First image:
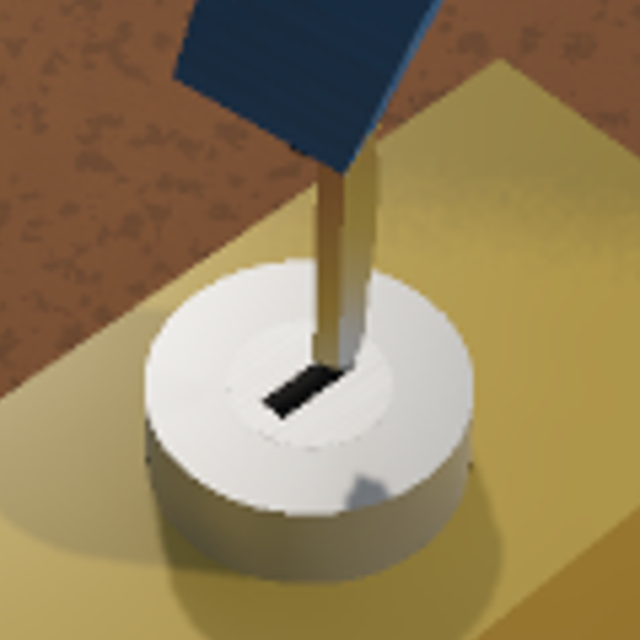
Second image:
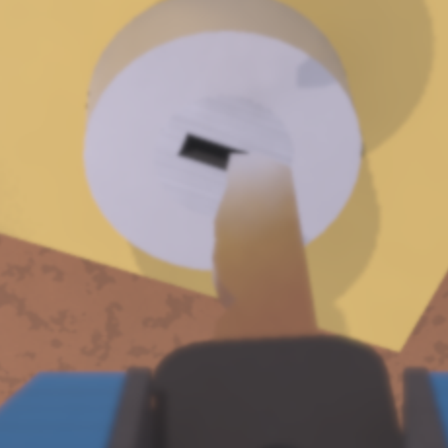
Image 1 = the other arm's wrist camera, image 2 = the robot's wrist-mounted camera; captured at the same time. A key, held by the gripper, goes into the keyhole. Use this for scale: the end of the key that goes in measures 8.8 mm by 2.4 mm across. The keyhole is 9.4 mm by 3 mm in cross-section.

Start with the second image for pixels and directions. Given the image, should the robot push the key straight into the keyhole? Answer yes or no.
No. Turn the key 24° clockwise, as seen from its back end. Shift the key 2 mm to the left and 4 mm away from the viewer. Then push it straight in.
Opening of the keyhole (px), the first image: (309, 383)
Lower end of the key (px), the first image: (344, 351)
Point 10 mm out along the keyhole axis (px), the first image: (311, 309)
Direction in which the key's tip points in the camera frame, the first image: [-0.05, 0.68, 0.74]
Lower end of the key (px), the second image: (244, 163)
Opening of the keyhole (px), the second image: (223, 157)
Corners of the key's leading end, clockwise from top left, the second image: (231, 154), (257, 153), (257, 173), (231, 174)
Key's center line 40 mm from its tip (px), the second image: (275, 431)
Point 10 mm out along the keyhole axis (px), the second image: (228, 208)
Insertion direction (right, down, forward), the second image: [-0.07, -0.55, 0.83]
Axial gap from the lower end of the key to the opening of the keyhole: 8 mm
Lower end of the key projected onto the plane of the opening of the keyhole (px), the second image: (240, 124)
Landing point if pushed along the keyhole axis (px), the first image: (342, 411)

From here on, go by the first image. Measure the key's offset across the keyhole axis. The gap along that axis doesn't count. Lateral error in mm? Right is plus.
3 mm

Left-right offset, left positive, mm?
-3 mm
